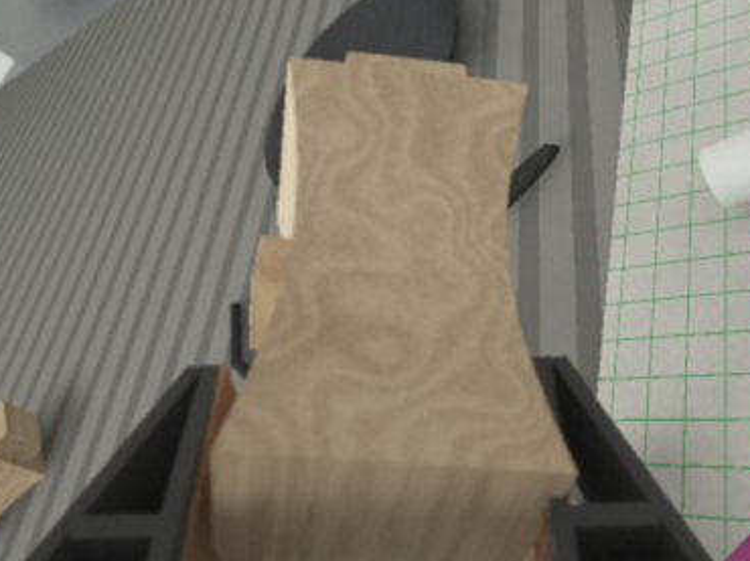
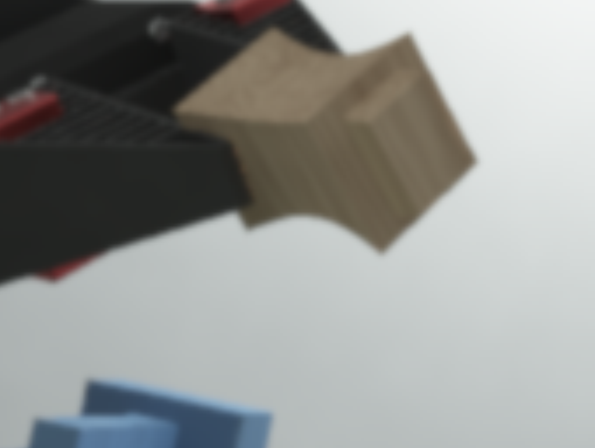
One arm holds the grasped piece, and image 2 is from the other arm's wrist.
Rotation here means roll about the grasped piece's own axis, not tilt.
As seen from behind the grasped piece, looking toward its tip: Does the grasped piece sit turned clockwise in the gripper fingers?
Yes
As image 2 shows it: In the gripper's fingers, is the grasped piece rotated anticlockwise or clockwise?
Anticlockwise
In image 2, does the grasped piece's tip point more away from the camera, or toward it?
Toward
